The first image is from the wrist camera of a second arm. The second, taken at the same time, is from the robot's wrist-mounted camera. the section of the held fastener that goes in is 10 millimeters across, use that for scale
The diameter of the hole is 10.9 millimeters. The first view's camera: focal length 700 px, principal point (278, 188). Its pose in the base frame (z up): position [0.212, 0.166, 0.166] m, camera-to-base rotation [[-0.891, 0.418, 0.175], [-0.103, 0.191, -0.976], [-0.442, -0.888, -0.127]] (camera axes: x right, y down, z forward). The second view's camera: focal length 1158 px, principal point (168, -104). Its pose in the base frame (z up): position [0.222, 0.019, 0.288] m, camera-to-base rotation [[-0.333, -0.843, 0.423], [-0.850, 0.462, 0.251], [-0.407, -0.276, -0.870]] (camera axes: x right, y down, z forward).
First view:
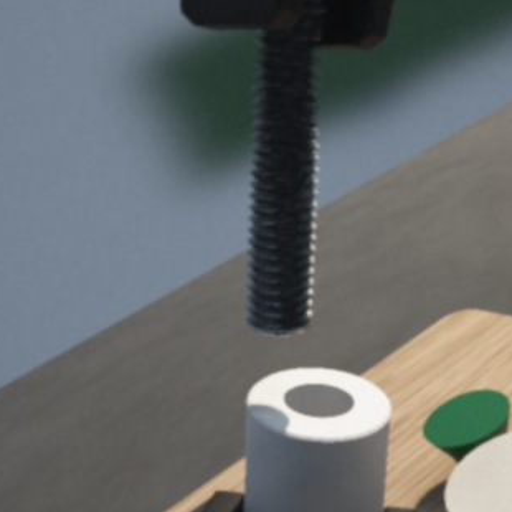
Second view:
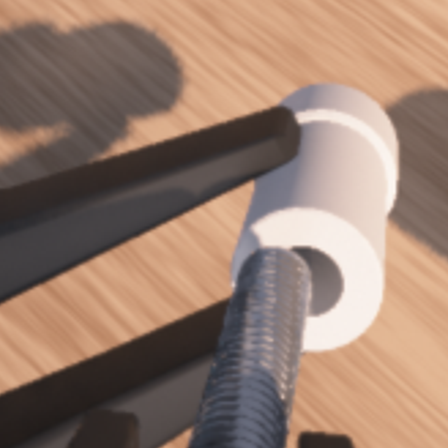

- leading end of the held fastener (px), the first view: (278, 323)
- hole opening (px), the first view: (318, 399)
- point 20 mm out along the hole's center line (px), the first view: (325, 273)
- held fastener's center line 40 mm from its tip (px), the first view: (288, 51)
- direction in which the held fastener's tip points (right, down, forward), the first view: [-0.04, 0.98, 0.20]
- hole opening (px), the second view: (305, 281)
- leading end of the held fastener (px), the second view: (276, 279)
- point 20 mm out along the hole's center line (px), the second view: (291, 358)
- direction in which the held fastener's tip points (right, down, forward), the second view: [0.20, -0.16, 0.97]
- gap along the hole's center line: 11.5 mm
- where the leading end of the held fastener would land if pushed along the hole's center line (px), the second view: (285, 240)
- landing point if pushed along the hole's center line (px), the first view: (275, 394)

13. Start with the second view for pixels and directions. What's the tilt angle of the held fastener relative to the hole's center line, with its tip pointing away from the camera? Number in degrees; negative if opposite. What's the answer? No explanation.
0

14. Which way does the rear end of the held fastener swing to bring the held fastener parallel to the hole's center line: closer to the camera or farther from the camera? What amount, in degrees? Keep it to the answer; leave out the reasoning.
0°

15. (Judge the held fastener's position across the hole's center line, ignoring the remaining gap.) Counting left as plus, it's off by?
3.9 mm

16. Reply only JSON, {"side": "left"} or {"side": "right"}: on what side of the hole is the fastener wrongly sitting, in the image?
{"side": "left"}

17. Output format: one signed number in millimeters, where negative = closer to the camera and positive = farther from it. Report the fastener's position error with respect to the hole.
-5.4

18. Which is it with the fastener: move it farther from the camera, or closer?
Move it farther from the camera, 5.4 mm.

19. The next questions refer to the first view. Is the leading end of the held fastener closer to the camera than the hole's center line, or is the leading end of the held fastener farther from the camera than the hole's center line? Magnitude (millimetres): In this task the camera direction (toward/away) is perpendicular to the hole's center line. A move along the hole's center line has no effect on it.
farther, 0.7 mm

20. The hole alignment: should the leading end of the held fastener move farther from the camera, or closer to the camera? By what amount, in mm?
closer, 0.7 mm
